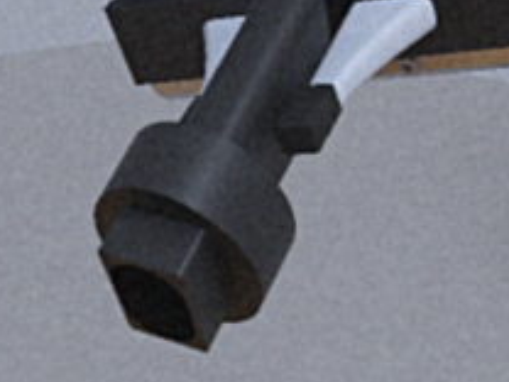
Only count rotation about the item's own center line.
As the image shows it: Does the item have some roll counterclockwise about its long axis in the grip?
No
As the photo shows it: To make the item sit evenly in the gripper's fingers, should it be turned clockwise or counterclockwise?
Counterclockwise
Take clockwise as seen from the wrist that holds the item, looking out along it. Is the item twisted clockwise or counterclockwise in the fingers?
Counterclockwise
